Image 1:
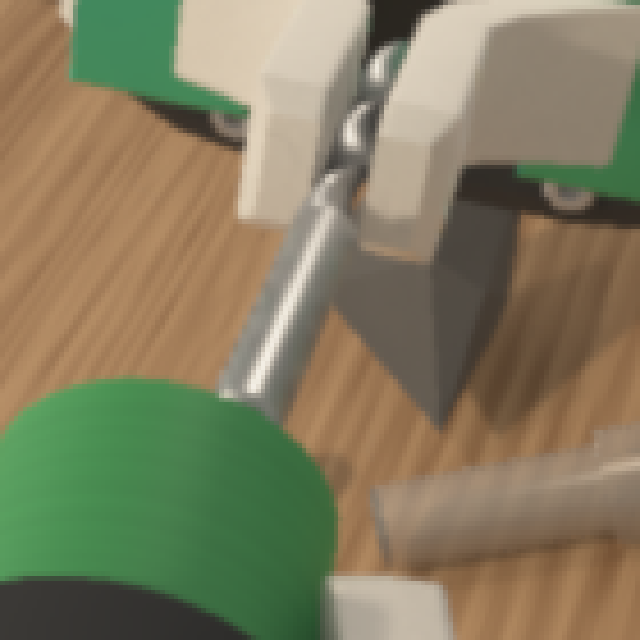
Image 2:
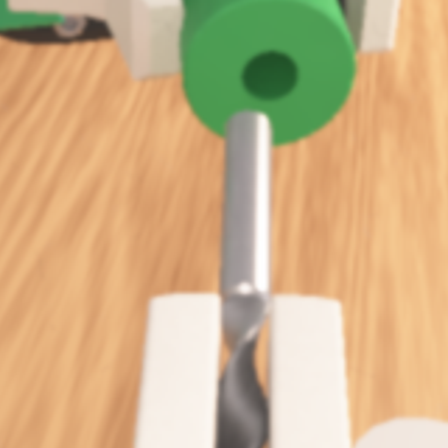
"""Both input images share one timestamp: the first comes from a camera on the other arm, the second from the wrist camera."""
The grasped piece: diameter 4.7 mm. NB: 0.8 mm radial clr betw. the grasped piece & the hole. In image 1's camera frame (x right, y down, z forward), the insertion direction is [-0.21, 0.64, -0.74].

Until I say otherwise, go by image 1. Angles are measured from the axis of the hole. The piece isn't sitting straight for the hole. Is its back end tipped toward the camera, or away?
Away
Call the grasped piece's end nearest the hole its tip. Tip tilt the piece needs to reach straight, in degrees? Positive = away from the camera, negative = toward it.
+7°
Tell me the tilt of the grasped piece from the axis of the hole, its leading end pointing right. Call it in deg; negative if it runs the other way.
-7
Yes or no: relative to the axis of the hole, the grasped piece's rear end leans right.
Yes
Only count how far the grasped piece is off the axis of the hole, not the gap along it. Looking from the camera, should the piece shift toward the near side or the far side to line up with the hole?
Near side
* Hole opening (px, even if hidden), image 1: x=162, y=504
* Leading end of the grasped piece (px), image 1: x=240, y=428
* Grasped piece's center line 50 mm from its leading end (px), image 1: x=387, y=84
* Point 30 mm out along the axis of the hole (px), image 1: x=242, y=186
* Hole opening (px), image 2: x=270, y=76
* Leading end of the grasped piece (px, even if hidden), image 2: x=248, y=125
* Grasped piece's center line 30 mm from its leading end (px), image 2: x=243, y=360
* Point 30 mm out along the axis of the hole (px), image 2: x=310, y=249
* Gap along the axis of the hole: 8 mm
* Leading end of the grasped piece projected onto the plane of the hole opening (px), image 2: x=240, y=86
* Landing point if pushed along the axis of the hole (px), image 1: x=219, y=529
